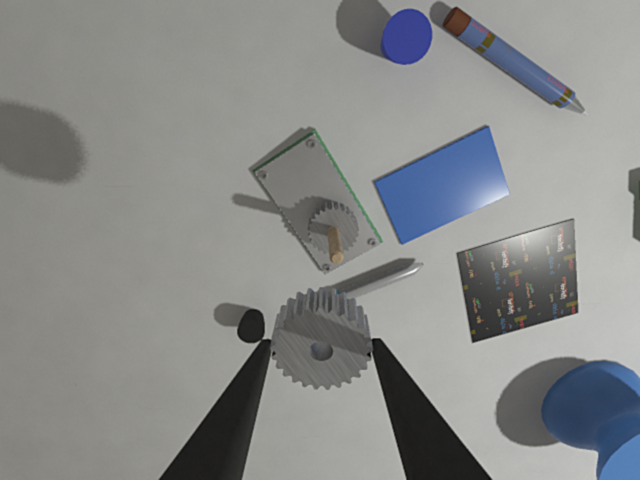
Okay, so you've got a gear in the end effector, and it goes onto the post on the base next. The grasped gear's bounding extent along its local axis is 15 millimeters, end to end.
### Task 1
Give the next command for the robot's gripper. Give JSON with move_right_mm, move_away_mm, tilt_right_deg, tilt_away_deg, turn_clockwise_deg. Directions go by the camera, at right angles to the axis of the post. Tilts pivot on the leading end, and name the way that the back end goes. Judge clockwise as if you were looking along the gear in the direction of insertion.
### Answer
{"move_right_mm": 10.5, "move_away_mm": 7.6, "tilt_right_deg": 2, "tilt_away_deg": -1, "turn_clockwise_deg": 0}
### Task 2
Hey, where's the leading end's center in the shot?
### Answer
(322, 327)
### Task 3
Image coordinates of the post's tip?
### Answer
(336, 258)
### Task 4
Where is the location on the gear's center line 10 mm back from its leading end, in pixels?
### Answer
(321, 342)
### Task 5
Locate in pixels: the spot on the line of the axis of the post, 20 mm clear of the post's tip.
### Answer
(338, 272)
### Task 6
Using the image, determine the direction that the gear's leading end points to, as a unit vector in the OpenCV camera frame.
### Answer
[0.04, -0.38, 0.92]
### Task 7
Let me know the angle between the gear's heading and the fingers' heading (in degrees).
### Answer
11°
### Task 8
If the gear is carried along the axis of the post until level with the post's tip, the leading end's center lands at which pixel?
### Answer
(320, 249)
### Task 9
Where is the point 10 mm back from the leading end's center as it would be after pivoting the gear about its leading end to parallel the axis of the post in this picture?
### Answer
(322, 342)
